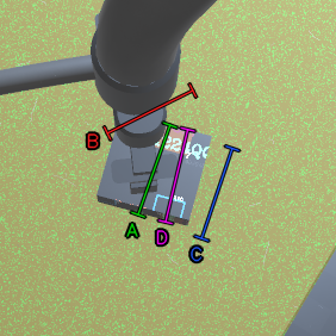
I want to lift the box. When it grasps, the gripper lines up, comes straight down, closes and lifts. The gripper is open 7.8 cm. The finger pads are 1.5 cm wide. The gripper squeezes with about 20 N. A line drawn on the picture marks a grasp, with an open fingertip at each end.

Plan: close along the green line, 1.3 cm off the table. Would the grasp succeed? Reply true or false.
true
